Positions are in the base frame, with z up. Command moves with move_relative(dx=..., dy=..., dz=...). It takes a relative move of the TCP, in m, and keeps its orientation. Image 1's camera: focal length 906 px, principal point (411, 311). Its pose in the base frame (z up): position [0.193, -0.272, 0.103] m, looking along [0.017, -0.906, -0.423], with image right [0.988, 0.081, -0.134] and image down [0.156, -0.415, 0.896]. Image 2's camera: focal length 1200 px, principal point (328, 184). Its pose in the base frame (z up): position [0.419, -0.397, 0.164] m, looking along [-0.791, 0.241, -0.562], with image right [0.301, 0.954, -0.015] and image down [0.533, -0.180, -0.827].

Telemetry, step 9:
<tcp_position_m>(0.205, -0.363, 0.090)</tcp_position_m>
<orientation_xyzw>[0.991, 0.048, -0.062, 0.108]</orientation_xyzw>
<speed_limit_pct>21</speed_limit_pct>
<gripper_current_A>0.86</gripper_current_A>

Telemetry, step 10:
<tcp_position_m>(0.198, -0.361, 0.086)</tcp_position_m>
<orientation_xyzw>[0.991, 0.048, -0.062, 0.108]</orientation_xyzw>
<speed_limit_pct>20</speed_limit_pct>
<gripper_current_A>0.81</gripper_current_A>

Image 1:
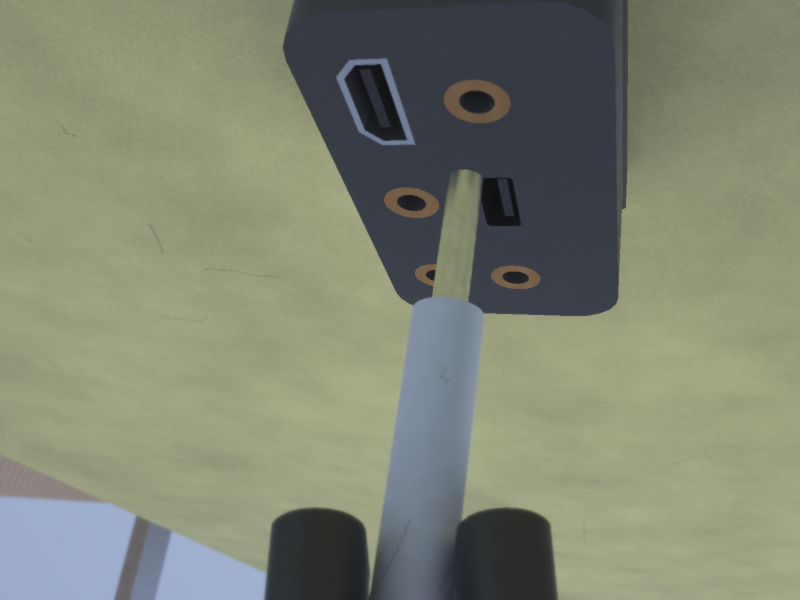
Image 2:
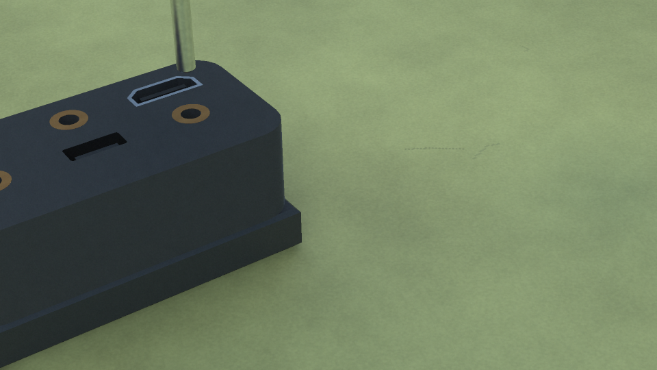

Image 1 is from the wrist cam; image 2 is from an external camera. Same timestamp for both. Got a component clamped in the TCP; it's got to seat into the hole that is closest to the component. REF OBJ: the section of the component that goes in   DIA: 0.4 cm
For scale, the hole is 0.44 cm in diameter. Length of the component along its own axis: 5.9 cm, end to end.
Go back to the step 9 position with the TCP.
move_relative(dx=0.007, dy=-0.002, dz=0.004)
